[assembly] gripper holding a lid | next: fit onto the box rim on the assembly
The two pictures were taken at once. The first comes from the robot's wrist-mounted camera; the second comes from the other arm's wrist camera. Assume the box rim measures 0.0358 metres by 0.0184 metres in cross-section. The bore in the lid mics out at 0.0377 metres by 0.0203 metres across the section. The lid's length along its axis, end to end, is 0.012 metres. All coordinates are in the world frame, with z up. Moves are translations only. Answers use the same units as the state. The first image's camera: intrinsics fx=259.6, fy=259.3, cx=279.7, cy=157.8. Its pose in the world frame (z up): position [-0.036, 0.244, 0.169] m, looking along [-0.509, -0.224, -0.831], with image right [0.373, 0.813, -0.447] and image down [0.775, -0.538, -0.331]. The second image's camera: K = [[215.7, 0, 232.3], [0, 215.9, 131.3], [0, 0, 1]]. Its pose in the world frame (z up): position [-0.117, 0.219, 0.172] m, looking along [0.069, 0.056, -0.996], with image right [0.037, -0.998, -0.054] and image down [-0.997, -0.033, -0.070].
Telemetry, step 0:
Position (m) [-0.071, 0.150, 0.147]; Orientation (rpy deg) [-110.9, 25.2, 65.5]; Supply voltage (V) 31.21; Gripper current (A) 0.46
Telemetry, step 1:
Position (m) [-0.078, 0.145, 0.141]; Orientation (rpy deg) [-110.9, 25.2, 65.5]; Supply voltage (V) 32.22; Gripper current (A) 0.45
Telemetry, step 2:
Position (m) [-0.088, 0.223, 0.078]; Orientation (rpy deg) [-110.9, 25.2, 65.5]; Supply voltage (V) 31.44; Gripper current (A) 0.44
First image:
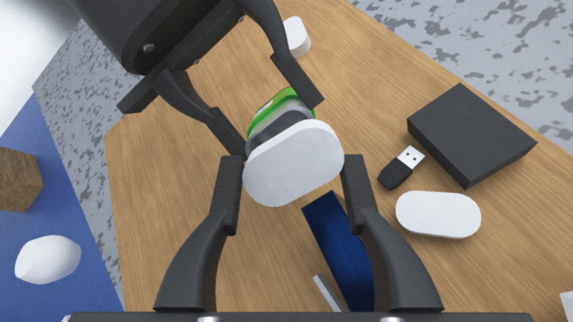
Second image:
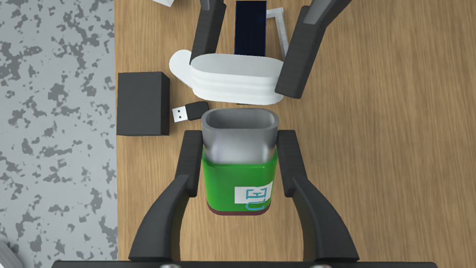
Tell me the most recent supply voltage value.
31.44 V

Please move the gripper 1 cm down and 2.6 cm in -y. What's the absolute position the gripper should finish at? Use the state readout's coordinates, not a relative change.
[-0.088, 0.197, 0.068]
